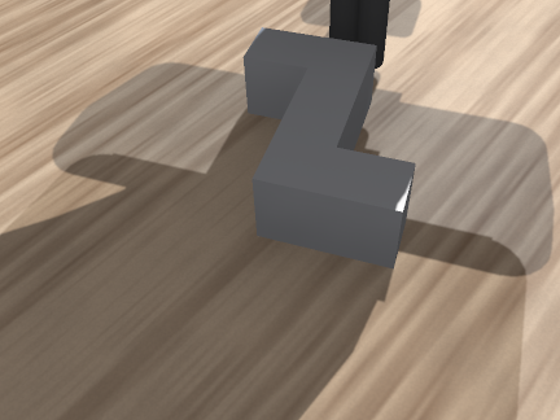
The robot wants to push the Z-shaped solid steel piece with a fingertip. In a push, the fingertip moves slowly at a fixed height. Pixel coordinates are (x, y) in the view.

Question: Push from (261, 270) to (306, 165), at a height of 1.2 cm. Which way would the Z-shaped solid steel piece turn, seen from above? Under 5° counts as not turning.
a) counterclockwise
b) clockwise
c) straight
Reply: c
